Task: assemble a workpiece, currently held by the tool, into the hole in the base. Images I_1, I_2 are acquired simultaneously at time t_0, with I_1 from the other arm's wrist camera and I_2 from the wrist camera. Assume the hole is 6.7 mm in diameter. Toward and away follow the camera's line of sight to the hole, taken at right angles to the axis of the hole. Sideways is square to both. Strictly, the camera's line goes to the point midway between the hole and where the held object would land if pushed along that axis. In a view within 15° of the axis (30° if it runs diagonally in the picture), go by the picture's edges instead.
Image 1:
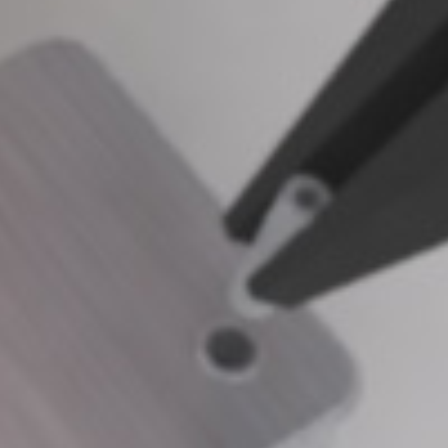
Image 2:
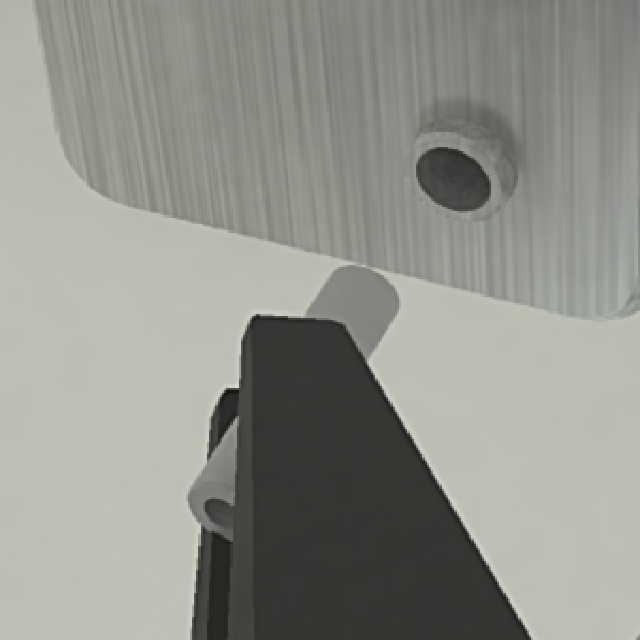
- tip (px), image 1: (252, 298)
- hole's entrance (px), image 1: (230, 348)
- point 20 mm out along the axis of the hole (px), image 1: (258, 280)
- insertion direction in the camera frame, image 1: [-0.03, 0.51, 0.86]
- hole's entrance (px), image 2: (452, 179)
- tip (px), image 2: (363, 294)
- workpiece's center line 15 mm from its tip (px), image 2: (285, 416)
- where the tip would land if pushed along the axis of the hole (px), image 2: (448, 183)
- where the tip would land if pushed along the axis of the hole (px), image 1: (230, 352)
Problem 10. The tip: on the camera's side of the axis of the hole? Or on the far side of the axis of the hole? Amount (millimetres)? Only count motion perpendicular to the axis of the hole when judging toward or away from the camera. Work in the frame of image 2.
0.6 mm to the far side
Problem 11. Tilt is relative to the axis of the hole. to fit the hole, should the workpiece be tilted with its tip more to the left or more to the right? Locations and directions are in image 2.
right
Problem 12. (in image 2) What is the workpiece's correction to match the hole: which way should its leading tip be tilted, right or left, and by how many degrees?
Right, 4 degrees
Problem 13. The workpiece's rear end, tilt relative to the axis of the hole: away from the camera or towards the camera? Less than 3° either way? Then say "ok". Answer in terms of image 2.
ok
